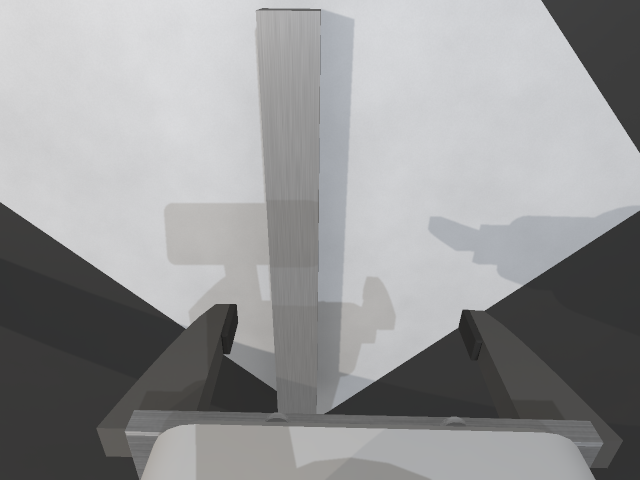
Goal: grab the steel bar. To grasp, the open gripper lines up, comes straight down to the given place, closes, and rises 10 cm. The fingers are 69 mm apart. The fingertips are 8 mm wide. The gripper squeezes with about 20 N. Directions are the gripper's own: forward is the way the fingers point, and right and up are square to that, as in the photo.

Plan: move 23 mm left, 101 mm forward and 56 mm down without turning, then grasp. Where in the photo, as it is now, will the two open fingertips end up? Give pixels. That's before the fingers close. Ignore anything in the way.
(235, 275) and (355, 278)

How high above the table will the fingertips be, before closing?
32 mm

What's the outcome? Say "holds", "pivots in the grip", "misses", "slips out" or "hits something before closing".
misses

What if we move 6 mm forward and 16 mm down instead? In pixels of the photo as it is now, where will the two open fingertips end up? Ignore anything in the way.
(244, 336) and (446, 341)

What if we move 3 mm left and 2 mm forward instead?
(228, 307) and (447, 313)

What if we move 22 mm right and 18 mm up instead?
(309, 267) and (546, 272)

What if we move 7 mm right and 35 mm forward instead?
(272, 253) and (453, 258)
